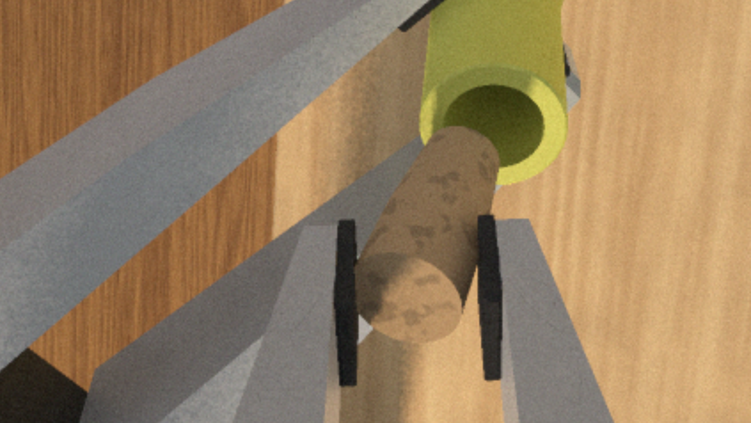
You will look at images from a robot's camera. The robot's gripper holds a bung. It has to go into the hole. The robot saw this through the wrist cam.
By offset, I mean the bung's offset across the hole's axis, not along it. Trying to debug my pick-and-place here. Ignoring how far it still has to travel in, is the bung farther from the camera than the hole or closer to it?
Farther

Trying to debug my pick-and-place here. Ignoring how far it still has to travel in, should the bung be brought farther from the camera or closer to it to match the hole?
Closer

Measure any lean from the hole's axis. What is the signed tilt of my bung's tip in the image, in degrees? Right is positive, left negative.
13°

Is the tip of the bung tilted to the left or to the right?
The tip is tilted to the right.

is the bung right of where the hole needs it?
no

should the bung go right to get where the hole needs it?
yes

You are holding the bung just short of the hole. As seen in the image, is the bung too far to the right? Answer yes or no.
No

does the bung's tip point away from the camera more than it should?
no

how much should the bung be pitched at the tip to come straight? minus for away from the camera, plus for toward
-2°
